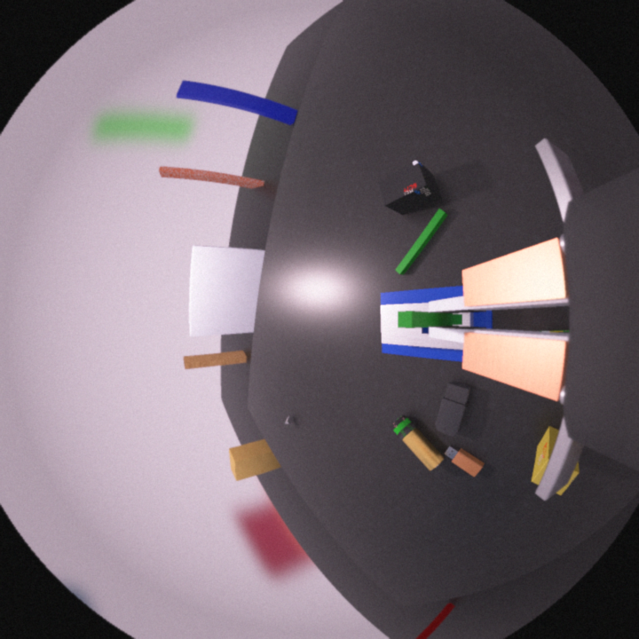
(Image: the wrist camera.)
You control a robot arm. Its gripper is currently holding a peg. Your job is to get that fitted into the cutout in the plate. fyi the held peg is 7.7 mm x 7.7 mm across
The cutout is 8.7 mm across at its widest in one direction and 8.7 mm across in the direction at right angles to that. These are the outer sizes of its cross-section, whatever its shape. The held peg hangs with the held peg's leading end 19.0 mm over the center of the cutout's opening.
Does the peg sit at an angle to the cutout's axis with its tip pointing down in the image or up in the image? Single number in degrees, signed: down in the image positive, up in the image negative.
2

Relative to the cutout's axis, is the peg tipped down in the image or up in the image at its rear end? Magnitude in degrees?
up, 2°

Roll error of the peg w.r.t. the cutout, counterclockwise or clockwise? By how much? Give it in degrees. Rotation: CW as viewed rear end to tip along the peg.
Can't tell exactly from this view: somewhere between 15° clockwise and 17° counterclockwise. A closer look or another angle would help.

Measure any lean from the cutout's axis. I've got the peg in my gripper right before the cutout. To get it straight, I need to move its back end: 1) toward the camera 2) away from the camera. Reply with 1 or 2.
2

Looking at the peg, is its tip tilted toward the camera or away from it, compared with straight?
away

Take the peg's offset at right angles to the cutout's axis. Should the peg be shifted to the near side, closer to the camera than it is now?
No
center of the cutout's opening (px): (425, 328)
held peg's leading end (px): (457, 319)
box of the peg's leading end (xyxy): [452, 314, 462, 324]
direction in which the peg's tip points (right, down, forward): [0.78, 0.00, 0.62]
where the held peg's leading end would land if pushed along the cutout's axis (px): (464, 318)
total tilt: 3°
